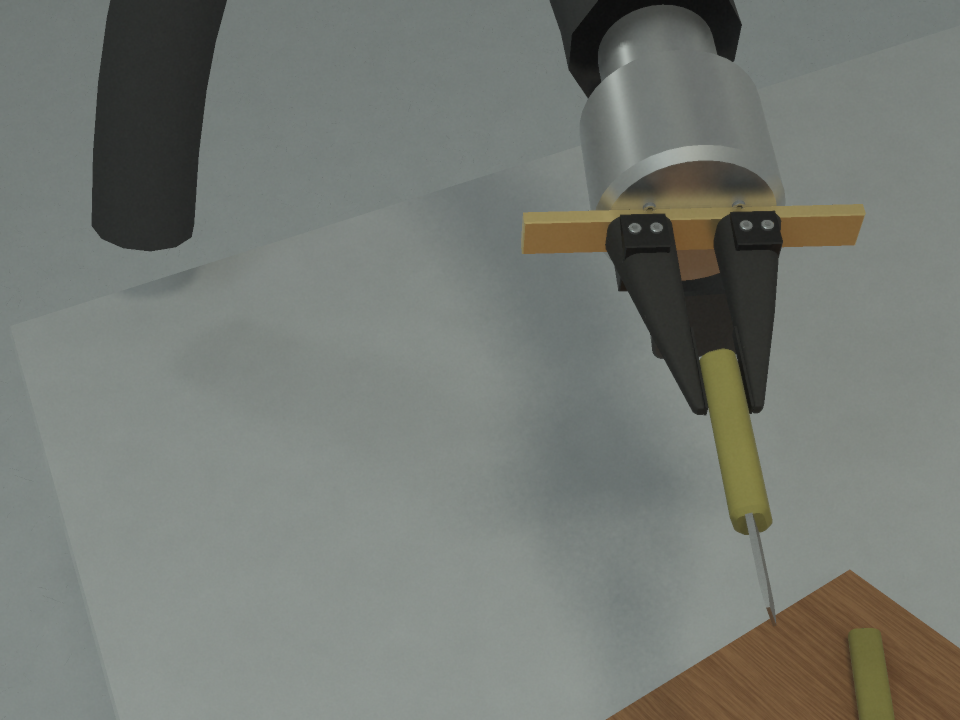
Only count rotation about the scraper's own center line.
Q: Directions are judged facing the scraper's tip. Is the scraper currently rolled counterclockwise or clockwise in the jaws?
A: counterclockwise
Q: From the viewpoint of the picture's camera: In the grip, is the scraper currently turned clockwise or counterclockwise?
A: counterclockwise
